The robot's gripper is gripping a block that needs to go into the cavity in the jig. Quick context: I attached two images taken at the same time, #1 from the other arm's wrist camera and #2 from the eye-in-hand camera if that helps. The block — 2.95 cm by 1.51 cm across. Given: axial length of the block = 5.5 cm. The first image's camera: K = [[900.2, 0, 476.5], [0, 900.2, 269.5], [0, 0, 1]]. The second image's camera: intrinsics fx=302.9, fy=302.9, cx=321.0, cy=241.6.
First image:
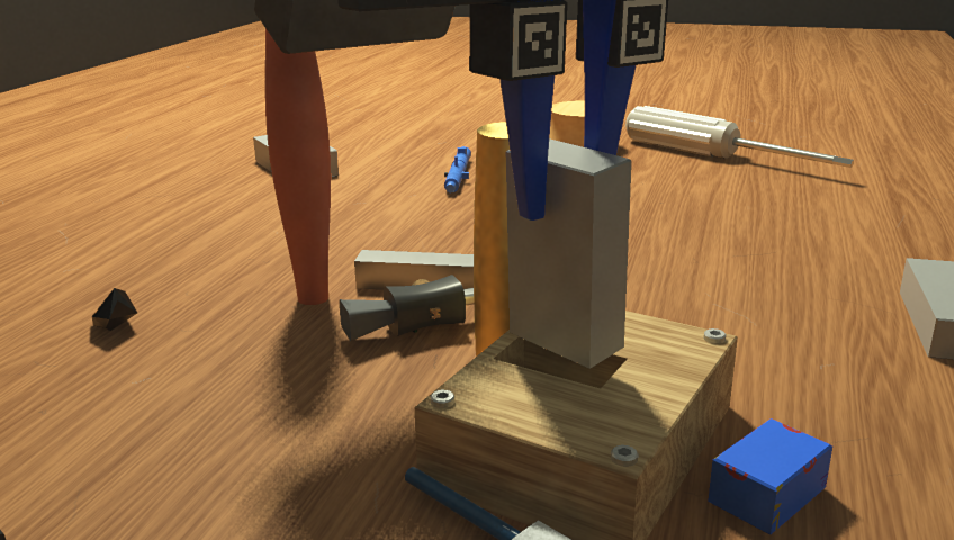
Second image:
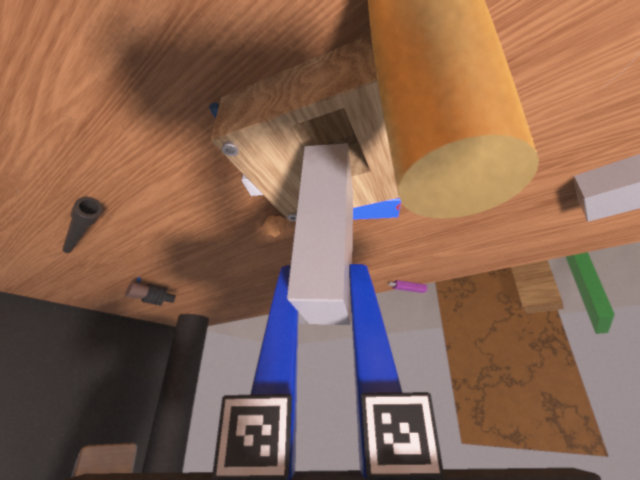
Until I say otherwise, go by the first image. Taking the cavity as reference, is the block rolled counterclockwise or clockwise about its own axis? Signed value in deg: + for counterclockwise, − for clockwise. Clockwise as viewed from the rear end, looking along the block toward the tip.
-14
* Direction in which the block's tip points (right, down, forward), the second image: [0.06, -0.89, 0.45]
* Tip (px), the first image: (565, 341)
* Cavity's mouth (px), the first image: (560, 358)
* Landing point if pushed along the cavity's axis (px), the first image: (565, 364)
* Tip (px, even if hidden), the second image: (331, 171)
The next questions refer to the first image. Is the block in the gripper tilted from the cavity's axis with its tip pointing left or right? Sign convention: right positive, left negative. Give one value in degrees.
1
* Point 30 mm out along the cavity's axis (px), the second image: (335, 215)
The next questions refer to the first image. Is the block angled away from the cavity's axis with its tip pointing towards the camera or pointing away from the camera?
Away
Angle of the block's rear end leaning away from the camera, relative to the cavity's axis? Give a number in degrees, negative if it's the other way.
-2
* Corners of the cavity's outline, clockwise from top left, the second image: (292, 125), (344, 107), (371, 171), (328, 182)
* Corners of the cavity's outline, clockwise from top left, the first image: (492, 358), (524, 331), (627, 358), (600, 388)
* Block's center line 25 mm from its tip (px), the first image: (566, 261)
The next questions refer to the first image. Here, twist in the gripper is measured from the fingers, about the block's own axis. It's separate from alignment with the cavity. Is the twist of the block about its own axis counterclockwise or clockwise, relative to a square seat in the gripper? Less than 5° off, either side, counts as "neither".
Counterclockwise
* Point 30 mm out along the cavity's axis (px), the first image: (562, 263)
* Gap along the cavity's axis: 7.7 mm
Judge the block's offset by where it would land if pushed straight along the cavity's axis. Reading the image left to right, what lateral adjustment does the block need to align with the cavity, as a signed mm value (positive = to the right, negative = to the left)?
-1.5 mm
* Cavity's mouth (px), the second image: (335, 150)
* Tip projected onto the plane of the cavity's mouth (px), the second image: (331, 157)
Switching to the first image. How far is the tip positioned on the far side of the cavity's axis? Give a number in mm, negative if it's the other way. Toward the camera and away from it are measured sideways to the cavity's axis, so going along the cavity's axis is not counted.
-3.5
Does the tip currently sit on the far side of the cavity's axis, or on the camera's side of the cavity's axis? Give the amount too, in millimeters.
3.5 mm to the camera's side
